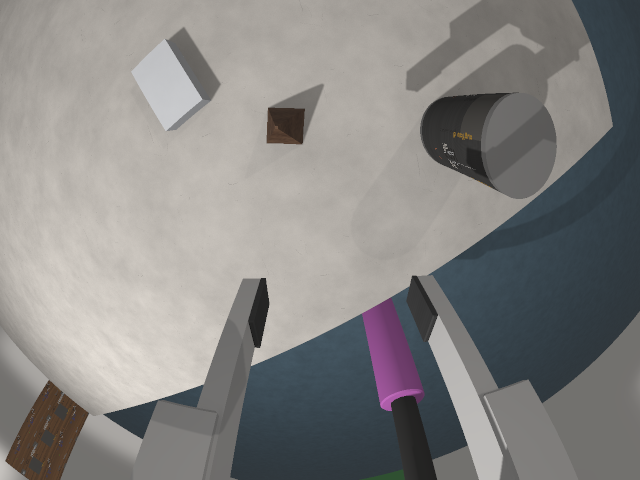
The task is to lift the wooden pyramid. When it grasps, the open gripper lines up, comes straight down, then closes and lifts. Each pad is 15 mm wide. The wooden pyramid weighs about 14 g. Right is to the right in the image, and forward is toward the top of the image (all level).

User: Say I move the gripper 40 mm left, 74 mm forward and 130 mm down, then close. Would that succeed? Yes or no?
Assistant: Yes
